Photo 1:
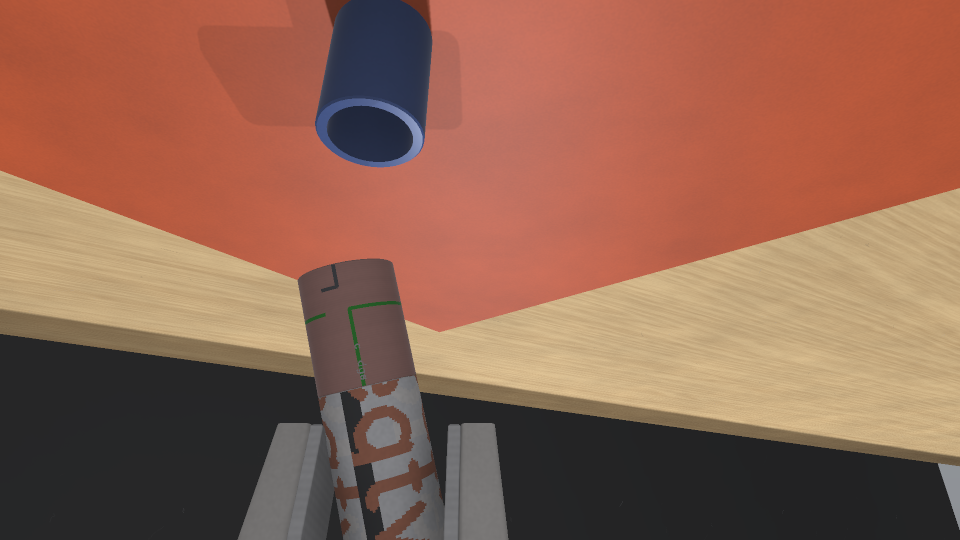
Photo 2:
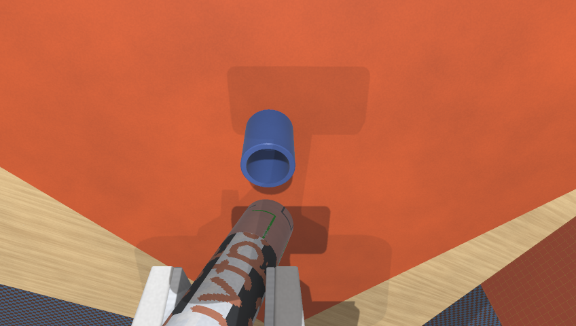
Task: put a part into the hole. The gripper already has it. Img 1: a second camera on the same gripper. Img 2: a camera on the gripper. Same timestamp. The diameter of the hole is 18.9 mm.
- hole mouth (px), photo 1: (370, 135)
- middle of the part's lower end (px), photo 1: (346, 271)
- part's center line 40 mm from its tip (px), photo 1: (386, 481)
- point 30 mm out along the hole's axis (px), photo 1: (354, 256)
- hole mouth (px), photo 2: (267, 166)
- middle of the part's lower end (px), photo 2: (268, 221)
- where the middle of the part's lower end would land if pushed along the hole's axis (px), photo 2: (270, 166)
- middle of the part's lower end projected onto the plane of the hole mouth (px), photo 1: (365, 135)

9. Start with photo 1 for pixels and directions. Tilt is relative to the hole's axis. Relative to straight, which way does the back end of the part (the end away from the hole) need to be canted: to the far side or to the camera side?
Camera side

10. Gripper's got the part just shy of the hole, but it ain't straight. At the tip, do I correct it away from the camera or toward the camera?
Away

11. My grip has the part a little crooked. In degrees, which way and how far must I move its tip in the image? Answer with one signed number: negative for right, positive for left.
-17.9°

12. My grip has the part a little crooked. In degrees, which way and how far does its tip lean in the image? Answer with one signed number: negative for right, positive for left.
17.9°

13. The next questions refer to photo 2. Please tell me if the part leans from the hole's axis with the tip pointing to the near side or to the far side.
far side

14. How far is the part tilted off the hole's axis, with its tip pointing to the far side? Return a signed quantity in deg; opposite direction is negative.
14.5
